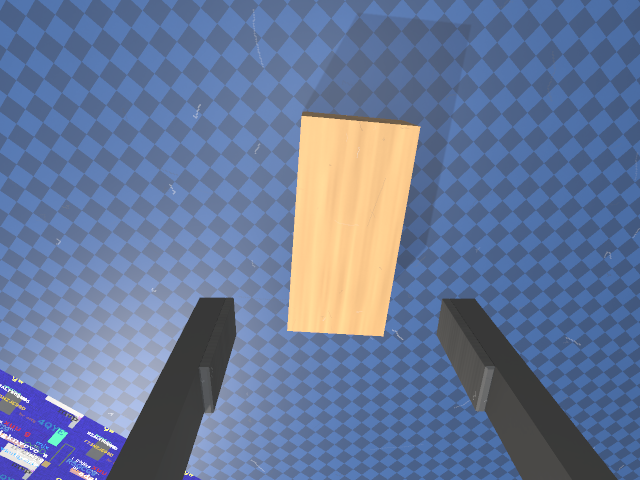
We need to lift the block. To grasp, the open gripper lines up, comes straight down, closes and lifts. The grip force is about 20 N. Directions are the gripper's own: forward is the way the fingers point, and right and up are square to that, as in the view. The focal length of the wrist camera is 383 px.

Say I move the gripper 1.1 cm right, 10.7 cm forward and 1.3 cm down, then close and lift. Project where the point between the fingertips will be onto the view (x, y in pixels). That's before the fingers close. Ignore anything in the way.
[342, 234]

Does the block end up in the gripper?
Yes
